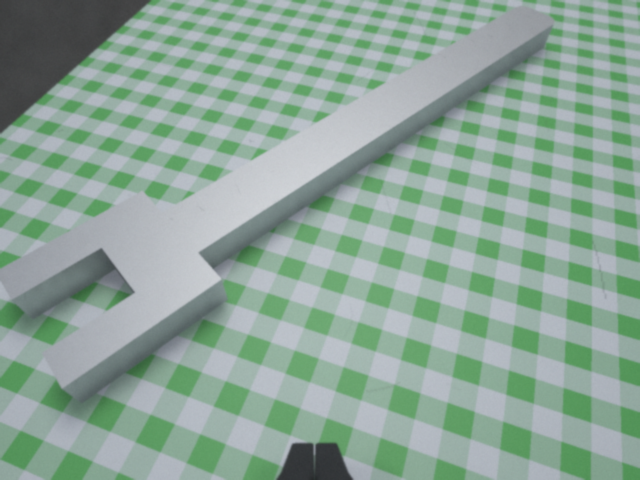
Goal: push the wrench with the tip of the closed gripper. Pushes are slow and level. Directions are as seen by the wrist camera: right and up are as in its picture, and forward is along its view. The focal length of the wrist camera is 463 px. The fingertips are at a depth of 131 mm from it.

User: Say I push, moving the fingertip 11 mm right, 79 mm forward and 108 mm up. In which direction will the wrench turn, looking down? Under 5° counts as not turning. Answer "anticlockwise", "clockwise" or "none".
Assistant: none
